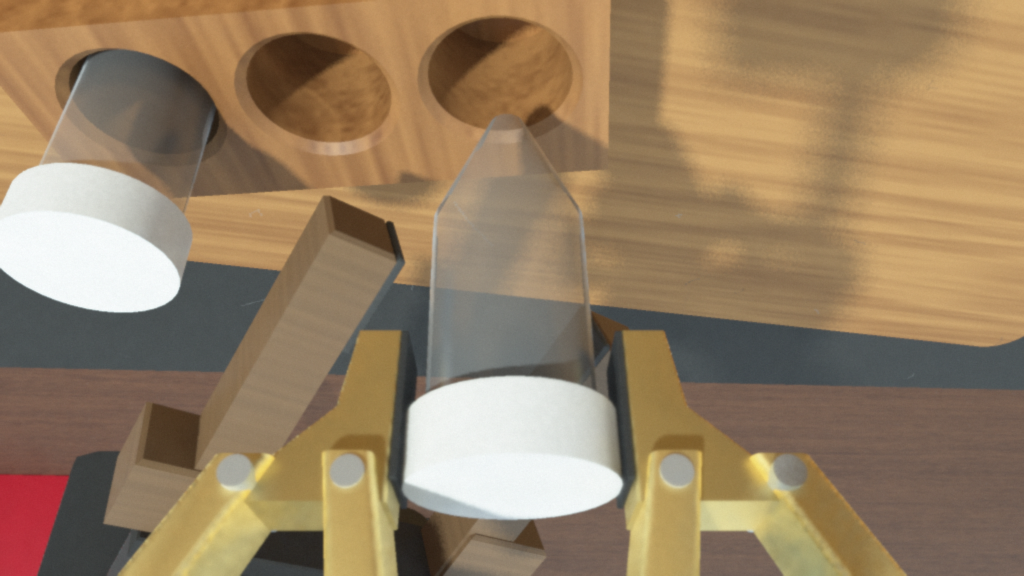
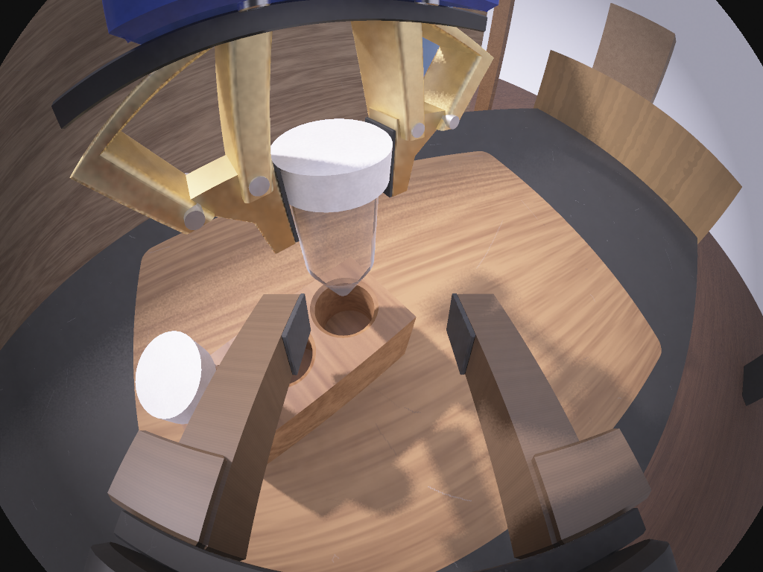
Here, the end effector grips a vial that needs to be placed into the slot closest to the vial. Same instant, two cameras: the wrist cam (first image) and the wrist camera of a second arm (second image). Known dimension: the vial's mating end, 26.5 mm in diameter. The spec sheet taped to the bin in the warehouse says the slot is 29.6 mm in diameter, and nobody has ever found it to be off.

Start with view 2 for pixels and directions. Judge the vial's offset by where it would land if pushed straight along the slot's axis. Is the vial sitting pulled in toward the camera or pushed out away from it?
Pushed out away from the camera, 1.3 mm.
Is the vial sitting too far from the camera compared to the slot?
Yes
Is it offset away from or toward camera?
Away
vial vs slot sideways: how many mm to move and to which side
0.9 mm, left
